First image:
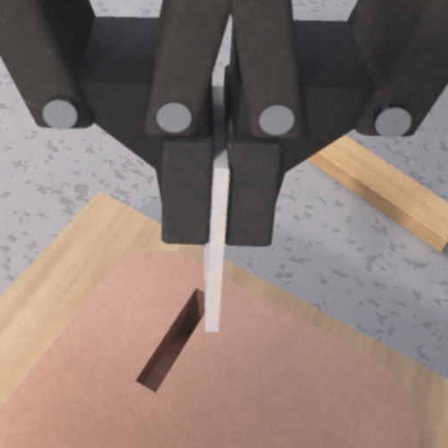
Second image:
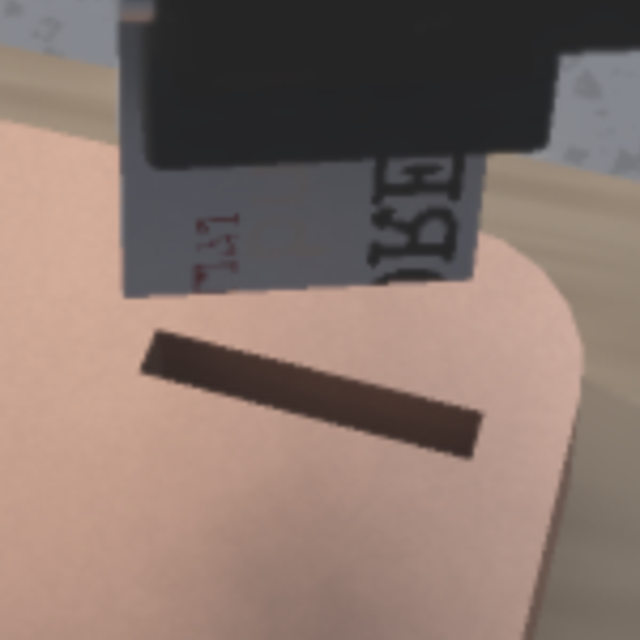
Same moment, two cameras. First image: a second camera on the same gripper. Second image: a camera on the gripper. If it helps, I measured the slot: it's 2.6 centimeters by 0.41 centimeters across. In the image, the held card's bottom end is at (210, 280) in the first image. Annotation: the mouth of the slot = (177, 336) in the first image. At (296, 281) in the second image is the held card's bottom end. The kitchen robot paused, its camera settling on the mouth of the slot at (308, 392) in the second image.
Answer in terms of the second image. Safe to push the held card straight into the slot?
Not yet. Tilt the held card's tail end 5° left and 13° toward the camera, pivoting on its bottom. Turn it 24° clockwise, as seen from its tail end. Shift the held card 1.7 mm away from the camera. Then slide it straight in.
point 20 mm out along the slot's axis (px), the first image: (204, 267)
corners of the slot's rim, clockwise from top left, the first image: (196, 287), (214, 297), (155, 393), (135, 380)
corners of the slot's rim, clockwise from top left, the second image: (156, 328), (484, 412), (471, 460), (137, 373)
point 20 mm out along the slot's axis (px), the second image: (297, 238)
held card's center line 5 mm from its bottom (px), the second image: (299, 225)
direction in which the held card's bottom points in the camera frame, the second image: [0.00, 0.83, 0.55]
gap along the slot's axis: 17.5 mm
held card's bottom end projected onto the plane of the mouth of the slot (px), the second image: (306, 412)
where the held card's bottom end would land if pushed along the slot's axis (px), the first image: (186, 339)
